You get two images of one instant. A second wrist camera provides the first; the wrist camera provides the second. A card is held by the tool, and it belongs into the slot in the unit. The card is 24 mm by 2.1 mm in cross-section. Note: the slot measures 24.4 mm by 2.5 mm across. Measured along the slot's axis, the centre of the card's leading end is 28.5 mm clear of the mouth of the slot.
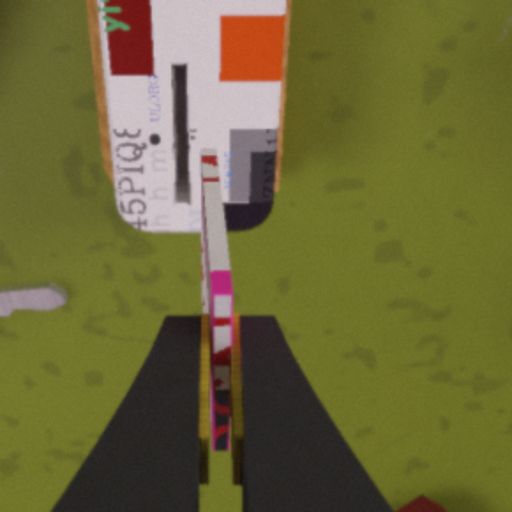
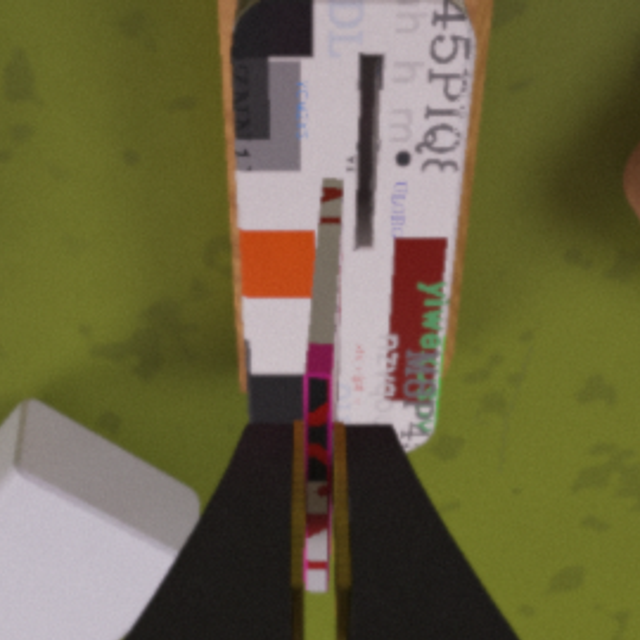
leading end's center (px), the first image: [208, 227]
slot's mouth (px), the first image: [181, 138]
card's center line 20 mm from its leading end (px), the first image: [216, 315]
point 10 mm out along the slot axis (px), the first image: [179, 168]
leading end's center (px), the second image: [331, 287]
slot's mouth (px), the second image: [367, 158]
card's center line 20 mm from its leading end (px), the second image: [323, 405]
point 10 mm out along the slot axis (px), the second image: [370, 196]
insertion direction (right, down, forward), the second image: [0.00, -0.71, 0.71]
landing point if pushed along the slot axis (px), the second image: [328, 163]
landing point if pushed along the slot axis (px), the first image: [209, 134]
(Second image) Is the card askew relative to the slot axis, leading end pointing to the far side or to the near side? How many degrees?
0 deg
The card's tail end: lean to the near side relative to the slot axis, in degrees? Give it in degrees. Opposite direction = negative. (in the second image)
0
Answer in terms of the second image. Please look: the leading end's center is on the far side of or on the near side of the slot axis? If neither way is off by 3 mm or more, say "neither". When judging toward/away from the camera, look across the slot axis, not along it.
neither
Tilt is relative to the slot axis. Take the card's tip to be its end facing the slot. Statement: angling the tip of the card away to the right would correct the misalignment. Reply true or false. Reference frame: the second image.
false
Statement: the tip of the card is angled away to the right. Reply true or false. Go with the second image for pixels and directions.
true
